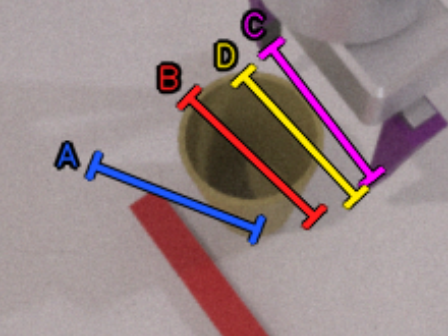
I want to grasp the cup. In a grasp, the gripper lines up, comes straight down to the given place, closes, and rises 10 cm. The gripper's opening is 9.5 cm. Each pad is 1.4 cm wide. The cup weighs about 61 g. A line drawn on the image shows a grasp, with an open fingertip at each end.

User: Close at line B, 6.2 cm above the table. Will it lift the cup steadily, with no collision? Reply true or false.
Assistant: true
